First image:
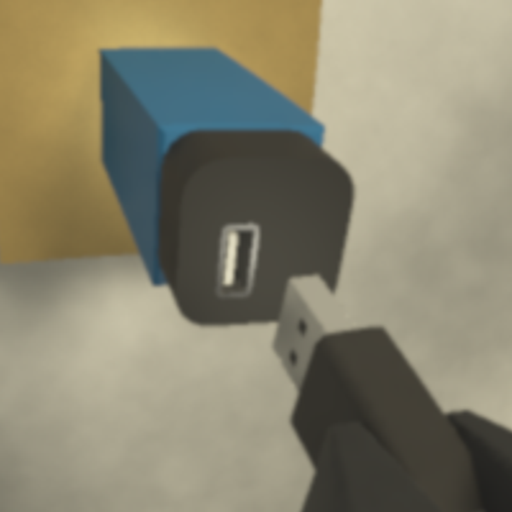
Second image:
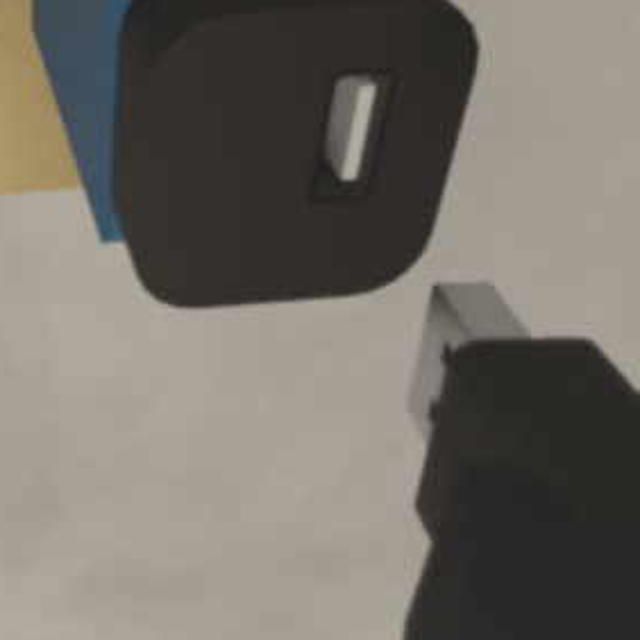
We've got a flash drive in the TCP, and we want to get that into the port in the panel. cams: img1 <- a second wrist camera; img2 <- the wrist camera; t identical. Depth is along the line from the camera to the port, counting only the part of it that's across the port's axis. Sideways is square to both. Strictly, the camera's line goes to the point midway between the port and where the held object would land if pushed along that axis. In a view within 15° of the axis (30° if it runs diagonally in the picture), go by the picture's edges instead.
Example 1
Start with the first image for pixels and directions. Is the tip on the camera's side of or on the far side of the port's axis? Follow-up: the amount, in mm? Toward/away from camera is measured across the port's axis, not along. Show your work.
The first image: tip at (294, 311), port at (237, 261)
The second image: tip at (446, 346), port at (351, 138)
Let g be the gap along the axis, d the offset away from the first image's camera, and s the offset to the right in the first image
s ≈ 3.3 mm
In the first image it looks 9.5 mm out along the axis: 0.57 g + 0.82 d - 0.02 s = 9.5
In the second image it looks 18.3 mm out along the axis: 0.57 g - 0.82 d - 0.07 s = 18.3
Solving: g = 24.6 mm, d = -5.5 mm
Answer: 5.5 mm to the camera's side
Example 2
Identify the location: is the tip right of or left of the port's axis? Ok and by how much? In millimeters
3.3 mm right
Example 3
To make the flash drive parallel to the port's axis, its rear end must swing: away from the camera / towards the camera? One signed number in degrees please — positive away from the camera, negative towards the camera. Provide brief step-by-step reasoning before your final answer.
If it were straight, the flash drive would be seen about 41° from end-on
It's seen about 50° from end-on
Its rear end leans 50 - 41 = 9° away from the camera, so its tip points towards the camera
Answer: -9
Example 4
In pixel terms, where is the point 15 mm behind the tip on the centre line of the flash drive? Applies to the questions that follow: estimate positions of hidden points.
(346, 393)
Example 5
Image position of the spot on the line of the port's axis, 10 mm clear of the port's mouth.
(256, 293)
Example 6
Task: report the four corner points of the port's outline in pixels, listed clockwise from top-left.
(226, 229), (255, 228), (246, 292), (220, 294)
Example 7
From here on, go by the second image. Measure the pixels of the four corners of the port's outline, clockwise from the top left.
(337, 78), (391, 73), (364, 194), (315, 198)
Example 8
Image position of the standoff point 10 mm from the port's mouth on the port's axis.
(390, 189)
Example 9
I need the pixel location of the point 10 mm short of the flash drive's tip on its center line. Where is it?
(489, 414)
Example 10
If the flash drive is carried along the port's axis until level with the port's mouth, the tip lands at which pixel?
(344, 198)
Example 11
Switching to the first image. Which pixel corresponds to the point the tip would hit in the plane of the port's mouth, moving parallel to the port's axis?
(238, 227)
